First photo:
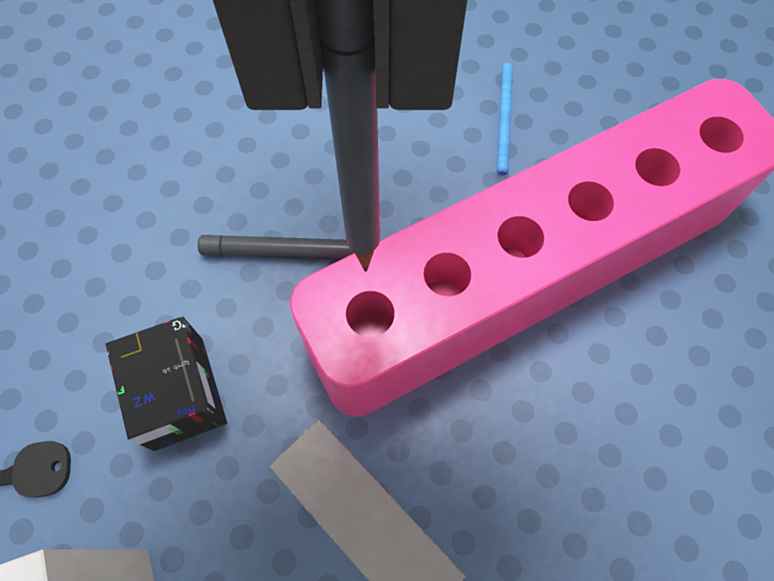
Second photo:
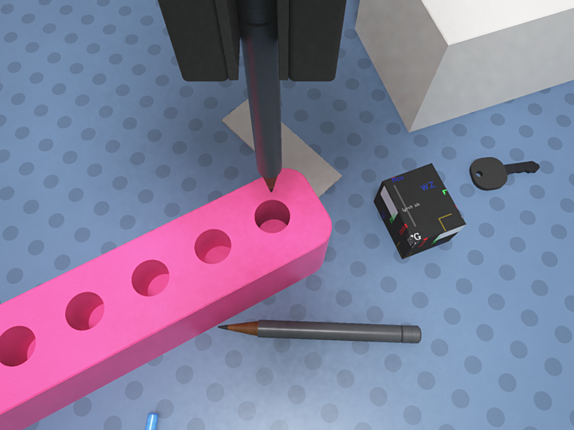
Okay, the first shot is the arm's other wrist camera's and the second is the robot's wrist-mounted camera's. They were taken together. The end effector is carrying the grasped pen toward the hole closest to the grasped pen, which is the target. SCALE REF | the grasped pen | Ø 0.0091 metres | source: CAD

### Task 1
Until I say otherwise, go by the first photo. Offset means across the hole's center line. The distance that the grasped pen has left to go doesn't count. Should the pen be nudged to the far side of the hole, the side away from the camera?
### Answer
No

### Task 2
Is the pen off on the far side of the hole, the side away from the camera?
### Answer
Yes

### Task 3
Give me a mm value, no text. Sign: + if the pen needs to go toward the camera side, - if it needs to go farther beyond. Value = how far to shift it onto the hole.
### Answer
1.8
